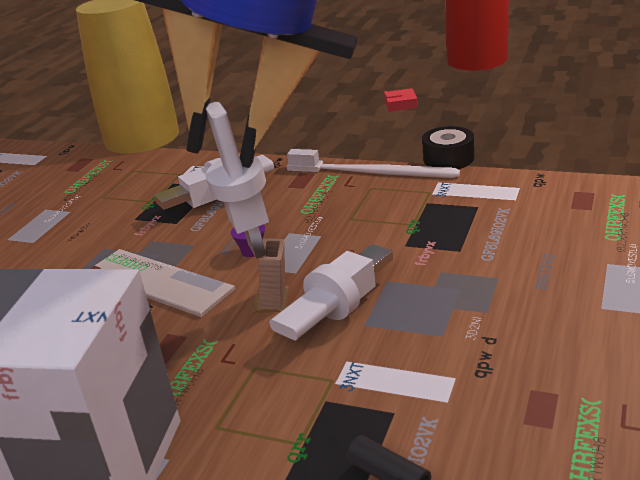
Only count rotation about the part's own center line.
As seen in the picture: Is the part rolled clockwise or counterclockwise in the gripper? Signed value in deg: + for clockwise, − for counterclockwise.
-31
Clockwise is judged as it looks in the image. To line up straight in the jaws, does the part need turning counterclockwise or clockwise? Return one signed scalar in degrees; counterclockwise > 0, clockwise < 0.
-31
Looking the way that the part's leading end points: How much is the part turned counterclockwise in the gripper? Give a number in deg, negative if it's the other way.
31
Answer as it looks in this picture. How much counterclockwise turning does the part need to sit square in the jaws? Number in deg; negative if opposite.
-31
